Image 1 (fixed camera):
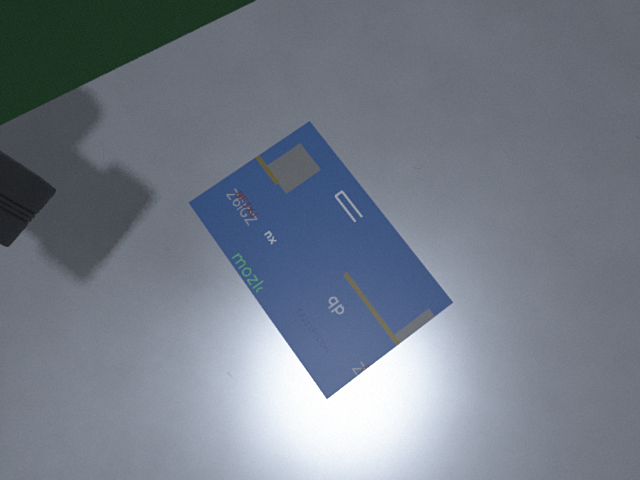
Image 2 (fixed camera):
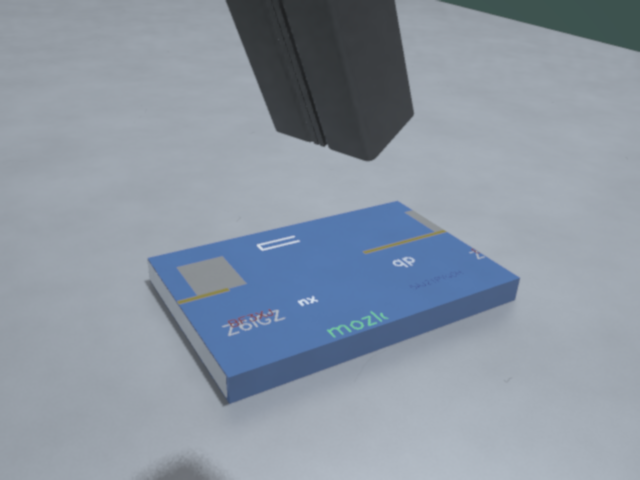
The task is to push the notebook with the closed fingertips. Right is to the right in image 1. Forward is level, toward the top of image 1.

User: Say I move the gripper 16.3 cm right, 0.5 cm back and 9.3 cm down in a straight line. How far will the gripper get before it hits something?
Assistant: All the way
